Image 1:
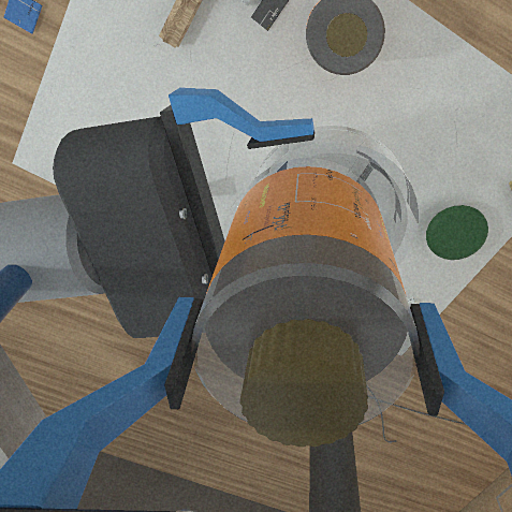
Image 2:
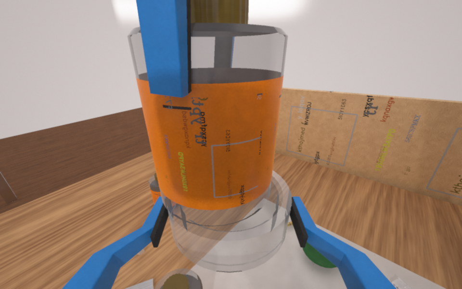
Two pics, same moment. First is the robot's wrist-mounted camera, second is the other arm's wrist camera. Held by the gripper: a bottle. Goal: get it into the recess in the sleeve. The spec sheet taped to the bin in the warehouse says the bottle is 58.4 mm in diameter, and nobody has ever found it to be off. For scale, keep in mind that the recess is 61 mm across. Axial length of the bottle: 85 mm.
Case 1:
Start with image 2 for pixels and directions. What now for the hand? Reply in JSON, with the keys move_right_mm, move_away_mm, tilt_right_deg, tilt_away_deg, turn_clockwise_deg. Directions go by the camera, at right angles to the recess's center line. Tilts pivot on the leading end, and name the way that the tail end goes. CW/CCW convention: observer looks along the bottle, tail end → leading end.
{"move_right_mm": 7.3, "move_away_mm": 9.0, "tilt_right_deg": 0, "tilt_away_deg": 1, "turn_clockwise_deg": 0}
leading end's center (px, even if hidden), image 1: (308, 223)
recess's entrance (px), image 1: (332, 224)
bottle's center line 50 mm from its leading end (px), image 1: (306, 303)
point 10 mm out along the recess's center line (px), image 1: (333, 236)
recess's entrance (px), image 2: (229, 188)
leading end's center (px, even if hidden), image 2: (216, 185)
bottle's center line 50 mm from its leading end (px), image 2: (212, 94)
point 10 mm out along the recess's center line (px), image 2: (229, 174)
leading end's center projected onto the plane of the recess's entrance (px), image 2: (217, 198)
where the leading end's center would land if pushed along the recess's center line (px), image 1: (308, 213)
